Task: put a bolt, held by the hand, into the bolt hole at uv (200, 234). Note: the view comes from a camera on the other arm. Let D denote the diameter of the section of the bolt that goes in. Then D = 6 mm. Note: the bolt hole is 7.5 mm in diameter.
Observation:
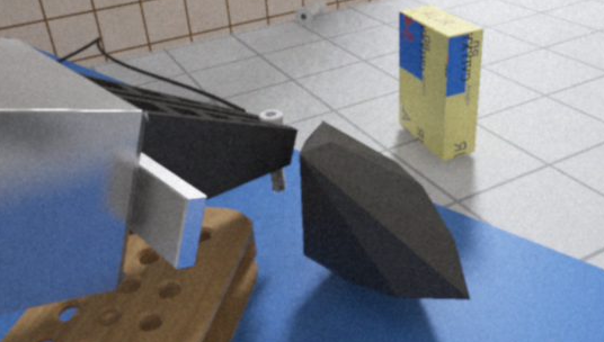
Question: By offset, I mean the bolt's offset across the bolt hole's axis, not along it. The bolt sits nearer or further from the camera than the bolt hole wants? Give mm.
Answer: Further, 22.5 mm.
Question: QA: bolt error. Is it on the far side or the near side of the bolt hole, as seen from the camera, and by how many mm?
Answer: Far side, 22.5 mm
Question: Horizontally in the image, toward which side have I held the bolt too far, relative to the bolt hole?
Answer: The right.
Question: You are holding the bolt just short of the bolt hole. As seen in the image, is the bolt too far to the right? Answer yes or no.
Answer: Yes
